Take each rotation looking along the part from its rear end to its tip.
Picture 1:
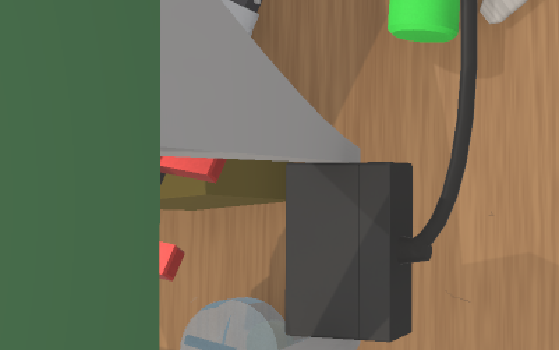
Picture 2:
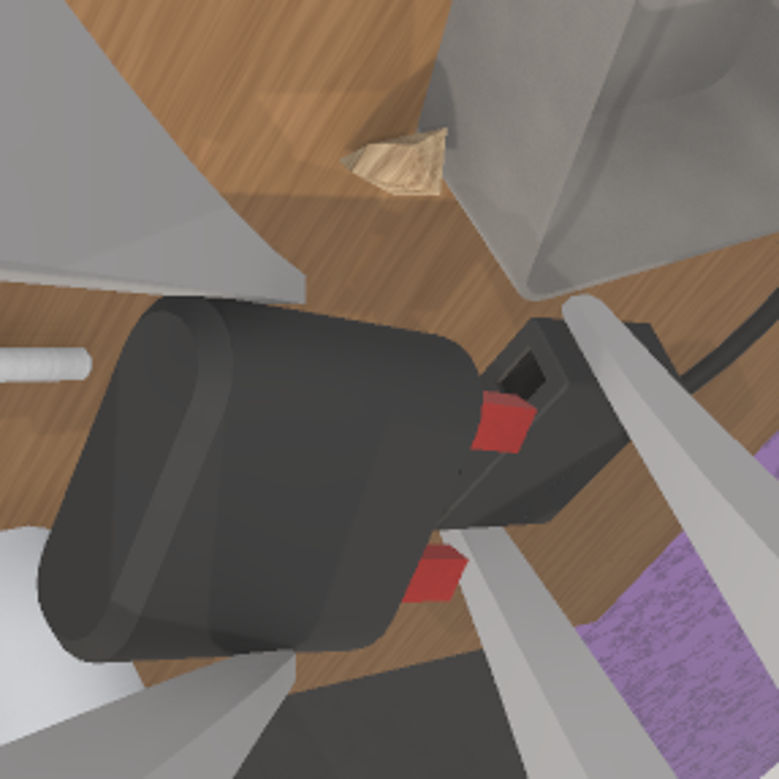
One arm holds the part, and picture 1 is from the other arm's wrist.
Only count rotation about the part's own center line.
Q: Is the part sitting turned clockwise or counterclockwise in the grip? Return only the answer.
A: clockwise
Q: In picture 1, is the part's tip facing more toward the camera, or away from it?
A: toward
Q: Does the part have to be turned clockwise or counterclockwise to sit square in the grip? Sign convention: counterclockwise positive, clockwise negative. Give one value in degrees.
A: 25
